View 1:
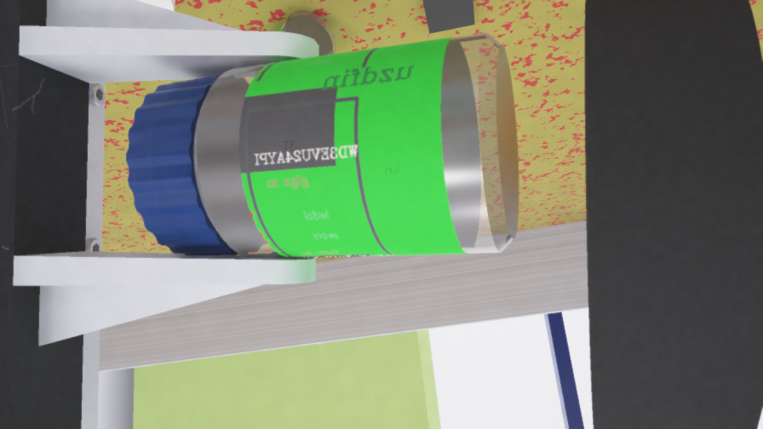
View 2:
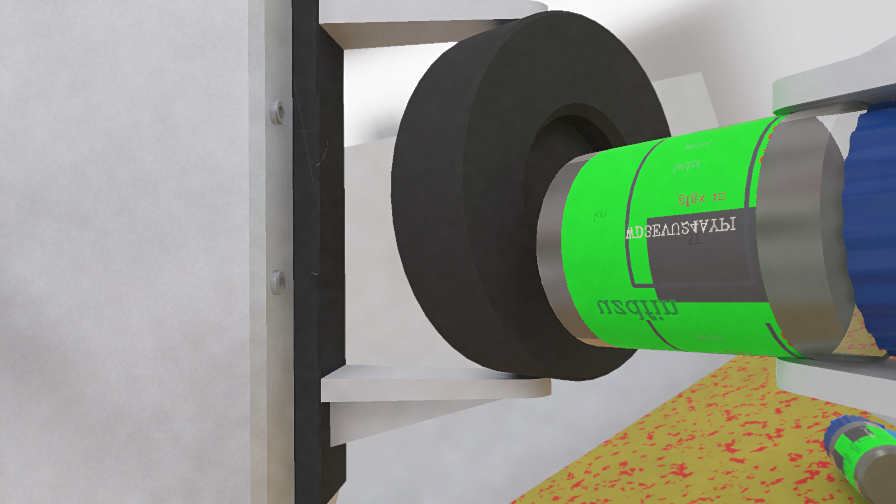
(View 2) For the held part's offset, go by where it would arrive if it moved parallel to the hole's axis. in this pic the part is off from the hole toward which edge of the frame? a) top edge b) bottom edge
b

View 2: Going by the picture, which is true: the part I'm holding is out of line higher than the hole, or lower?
lower

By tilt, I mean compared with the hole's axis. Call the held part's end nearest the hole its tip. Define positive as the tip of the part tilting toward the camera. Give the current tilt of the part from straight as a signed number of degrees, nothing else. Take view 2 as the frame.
-2

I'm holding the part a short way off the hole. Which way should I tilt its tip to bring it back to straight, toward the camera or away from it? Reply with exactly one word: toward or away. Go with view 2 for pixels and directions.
toward

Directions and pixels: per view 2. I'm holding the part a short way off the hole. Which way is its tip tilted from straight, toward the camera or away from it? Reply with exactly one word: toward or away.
away

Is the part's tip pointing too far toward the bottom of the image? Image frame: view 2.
Yes

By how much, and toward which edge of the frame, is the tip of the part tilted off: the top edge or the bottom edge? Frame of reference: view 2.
2° toward the bottom edge

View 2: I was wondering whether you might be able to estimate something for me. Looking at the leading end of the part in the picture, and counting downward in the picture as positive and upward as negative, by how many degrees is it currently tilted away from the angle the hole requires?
+2°

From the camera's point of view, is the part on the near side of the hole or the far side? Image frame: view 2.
The near side.
